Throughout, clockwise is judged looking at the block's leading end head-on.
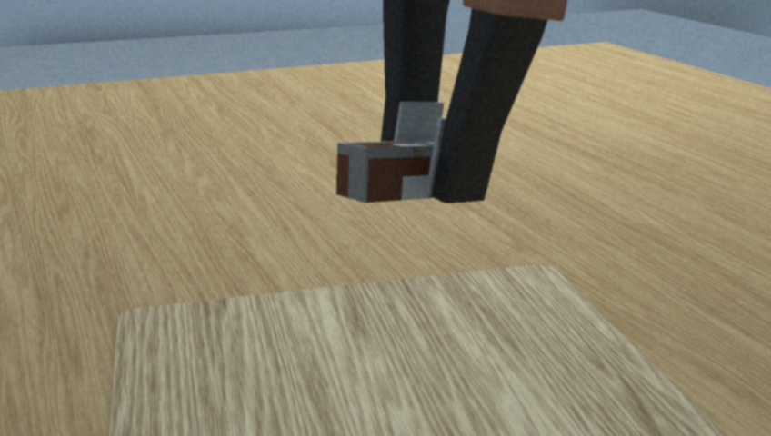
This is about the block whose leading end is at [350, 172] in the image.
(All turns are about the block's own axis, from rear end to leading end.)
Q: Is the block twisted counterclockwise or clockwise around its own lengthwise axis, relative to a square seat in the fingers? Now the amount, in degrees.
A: Counterclockwise, 11°
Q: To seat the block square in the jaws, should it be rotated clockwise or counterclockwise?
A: Clockwise
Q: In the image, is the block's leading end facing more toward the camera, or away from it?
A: Toward
